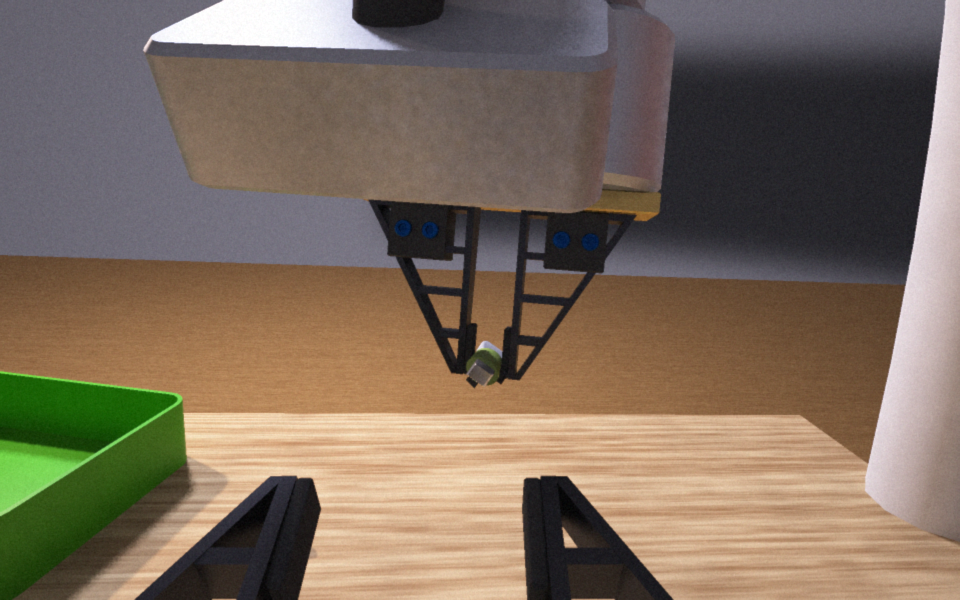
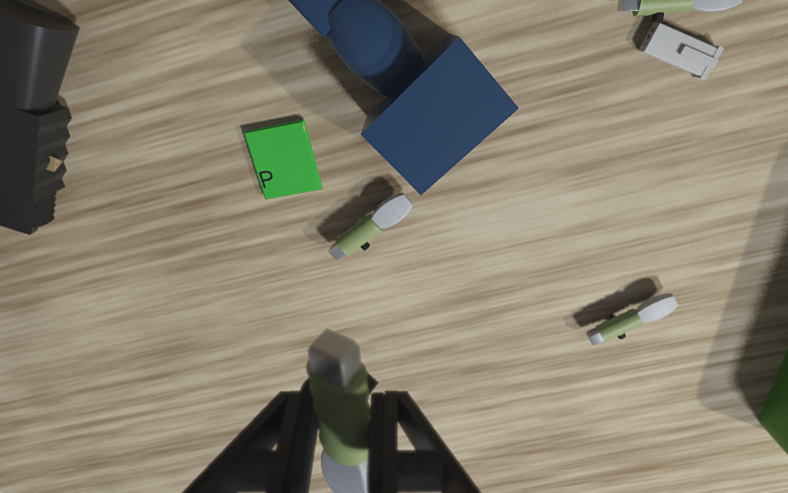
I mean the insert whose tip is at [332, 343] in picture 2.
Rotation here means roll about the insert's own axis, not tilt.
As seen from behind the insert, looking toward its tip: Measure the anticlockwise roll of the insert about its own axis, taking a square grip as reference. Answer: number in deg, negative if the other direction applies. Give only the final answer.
30
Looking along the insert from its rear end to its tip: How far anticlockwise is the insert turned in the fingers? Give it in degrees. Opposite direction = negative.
30
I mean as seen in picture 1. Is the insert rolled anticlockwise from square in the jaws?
No
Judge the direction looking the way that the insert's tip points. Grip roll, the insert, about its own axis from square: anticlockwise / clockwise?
Anticlockwise
